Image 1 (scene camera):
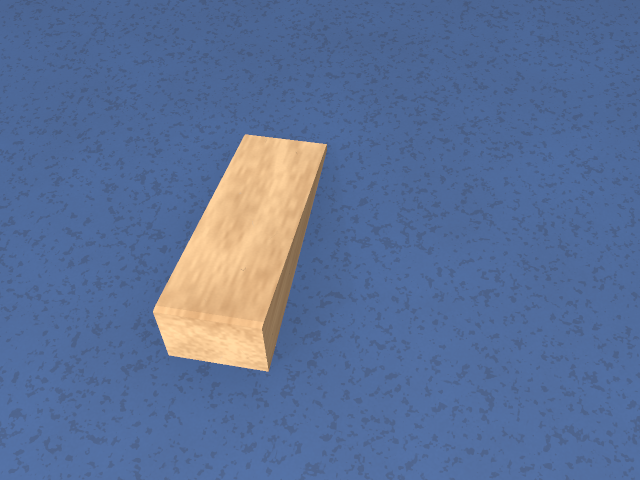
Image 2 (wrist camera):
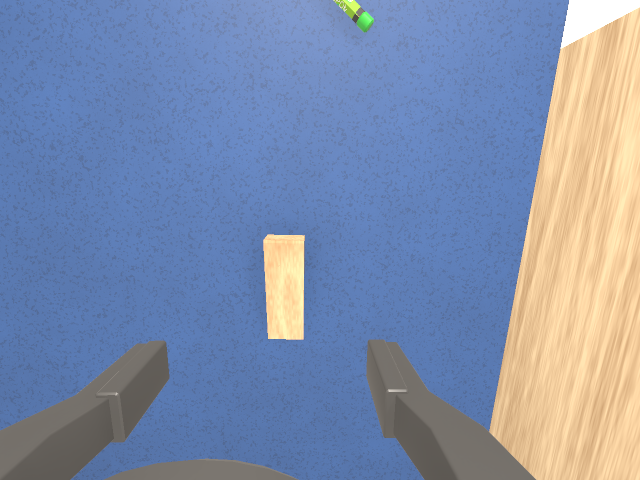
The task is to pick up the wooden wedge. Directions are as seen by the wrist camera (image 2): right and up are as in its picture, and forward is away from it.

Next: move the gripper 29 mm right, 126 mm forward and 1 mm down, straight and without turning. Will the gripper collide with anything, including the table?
Yes.
